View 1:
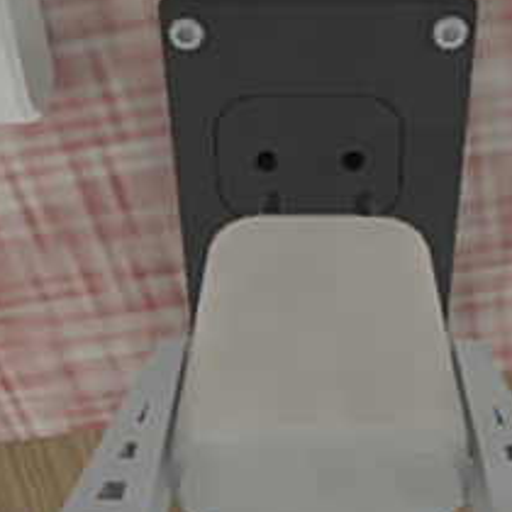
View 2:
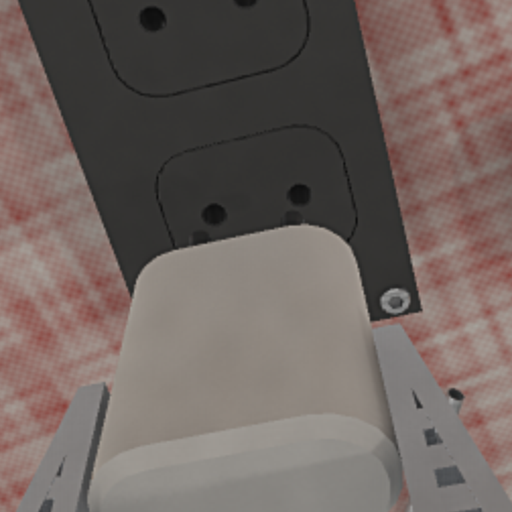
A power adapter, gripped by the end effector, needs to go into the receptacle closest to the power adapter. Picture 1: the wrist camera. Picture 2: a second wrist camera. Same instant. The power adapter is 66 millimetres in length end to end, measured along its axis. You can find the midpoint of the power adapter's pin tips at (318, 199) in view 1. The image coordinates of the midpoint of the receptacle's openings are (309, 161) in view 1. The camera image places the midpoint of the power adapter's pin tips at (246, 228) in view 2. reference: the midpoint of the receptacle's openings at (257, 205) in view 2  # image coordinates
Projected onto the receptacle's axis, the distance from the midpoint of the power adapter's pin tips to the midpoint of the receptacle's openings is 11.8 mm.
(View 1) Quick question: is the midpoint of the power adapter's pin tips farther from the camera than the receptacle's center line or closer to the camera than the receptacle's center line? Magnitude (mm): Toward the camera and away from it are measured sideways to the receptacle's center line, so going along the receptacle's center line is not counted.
1.8 mm farther
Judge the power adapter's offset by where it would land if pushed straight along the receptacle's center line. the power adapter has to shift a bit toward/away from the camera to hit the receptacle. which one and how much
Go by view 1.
toward, 1.8 mm
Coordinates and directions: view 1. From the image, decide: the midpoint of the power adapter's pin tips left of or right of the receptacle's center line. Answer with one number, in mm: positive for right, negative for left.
+1.9
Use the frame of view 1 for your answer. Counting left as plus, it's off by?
-1.9 mm
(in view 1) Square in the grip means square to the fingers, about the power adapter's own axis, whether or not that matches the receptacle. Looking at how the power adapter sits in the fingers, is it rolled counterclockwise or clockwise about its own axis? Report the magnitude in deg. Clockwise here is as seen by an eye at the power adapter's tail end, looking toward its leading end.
0°
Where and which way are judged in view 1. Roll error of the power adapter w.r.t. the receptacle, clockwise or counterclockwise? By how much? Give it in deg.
1° clockwise
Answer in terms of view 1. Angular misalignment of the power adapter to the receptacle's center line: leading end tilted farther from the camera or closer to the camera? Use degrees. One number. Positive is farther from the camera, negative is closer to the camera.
0
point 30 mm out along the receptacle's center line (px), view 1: (308, 248)
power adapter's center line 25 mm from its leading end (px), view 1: (319, 280)
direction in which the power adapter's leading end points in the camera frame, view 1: [0.00, -0.45, 0.89]
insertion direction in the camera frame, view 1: [0.00, -0.45, 0.89]
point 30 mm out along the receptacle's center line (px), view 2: (258, 286)
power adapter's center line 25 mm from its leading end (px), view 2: (245, 304)
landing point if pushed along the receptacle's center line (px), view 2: (246, 200)
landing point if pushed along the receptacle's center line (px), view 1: (318, 168)
